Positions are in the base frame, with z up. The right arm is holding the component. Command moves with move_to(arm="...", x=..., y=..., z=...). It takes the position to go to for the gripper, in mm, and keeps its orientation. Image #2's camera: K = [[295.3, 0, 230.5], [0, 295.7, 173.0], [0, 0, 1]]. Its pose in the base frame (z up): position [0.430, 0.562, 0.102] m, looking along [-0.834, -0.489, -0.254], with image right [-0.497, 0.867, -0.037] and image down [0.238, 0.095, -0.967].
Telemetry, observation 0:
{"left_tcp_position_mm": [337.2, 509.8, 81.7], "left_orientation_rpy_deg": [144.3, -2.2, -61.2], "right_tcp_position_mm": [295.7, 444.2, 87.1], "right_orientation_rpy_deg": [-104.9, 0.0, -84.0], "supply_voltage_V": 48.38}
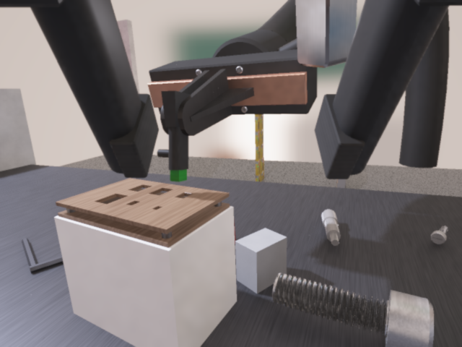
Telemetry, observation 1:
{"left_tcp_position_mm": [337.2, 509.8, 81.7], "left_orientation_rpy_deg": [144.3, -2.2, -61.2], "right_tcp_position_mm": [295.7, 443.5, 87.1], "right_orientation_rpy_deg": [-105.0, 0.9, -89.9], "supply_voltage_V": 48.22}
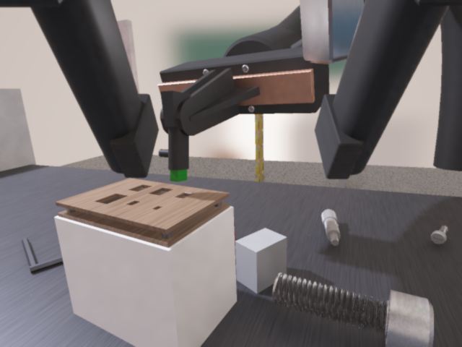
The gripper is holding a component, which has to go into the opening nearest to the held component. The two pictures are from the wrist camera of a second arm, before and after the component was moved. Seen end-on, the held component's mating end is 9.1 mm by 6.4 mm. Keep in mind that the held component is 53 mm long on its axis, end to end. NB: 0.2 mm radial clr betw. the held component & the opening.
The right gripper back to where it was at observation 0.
move_to(arm="right", x=295.7, y=444.2, z=87.1)
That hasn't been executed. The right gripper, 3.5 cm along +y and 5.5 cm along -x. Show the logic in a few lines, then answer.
Now at [295.7, 443.5, 87.1]
Move by [-55.0, 35.0, 0.0]
x: 295.7 - 55.0 = 240.7
y: 443.5 + 35.0 = 478.5
z: 87.1 + 0.0 = 87.1
Answer: move_to(arm="right", x=240.7, y=478.5, z=87.1)
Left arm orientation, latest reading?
[144.3, -2.2, -61.2]
